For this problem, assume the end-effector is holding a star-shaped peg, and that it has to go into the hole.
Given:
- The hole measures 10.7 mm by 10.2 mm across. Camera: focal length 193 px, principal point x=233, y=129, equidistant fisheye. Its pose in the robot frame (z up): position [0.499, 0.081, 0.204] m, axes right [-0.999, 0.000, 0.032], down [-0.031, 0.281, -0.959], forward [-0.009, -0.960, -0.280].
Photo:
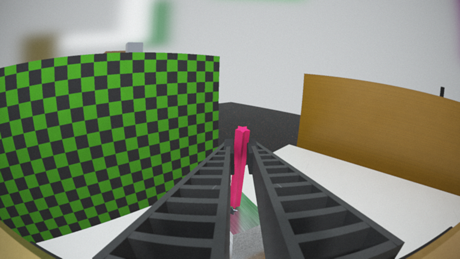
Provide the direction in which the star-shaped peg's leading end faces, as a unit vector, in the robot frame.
[0.04, -0.21, -0.98]

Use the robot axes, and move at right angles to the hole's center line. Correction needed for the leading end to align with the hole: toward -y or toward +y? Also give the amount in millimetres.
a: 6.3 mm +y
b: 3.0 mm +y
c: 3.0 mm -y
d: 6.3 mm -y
a

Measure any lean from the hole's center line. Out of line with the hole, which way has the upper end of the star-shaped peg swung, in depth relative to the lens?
Toward the lens

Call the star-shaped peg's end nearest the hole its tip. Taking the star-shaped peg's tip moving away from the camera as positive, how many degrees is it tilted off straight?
12°

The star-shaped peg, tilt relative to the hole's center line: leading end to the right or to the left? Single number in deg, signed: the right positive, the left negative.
-2

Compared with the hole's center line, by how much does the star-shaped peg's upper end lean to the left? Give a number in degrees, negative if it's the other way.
-2

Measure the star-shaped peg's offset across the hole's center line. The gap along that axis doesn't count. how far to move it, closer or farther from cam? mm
closer, 6.4 mm

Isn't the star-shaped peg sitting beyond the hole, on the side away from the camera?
Yes

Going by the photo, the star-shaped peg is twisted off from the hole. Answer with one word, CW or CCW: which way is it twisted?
CW

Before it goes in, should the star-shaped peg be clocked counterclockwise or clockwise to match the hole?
counterclockwise

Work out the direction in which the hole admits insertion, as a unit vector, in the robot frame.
[0.00, 0.00, -1.00]

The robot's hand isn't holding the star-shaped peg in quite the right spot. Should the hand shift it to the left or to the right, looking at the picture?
It should shift it to the left.

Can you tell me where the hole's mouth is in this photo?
x=230, y=211

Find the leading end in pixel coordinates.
x=234, y=204

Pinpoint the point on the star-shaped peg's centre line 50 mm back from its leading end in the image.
x=239, y=162

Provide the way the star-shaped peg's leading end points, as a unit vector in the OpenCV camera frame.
[-0.07, 0.88, 0.47]

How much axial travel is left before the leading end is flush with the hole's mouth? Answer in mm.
2.5 mm

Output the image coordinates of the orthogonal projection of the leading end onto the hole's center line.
x=230, y=209

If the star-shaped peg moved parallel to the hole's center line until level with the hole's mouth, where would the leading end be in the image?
x=234, y=206
